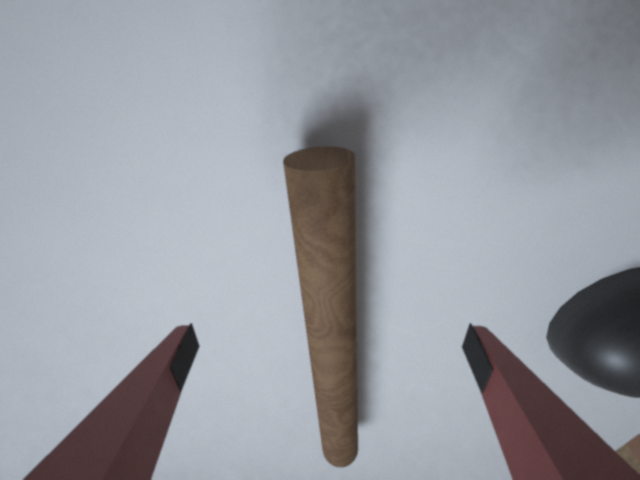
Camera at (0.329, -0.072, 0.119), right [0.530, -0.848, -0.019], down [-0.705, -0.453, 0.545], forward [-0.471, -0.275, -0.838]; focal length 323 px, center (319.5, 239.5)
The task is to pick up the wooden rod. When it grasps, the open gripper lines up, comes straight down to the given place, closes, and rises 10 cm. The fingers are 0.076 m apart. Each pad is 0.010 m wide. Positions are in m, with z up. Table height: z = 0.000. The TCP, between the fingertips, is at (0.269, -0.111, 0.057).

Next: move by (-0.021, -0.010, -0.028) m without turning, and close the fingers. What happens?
The fingers miss it, and close on air.

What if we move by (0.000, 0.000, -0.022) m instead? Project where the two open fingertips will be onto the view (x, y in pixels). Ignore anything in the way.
(217, 284) and (442, 284)

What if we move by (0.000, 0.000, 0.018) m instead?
(170, 395) and (493, 397)
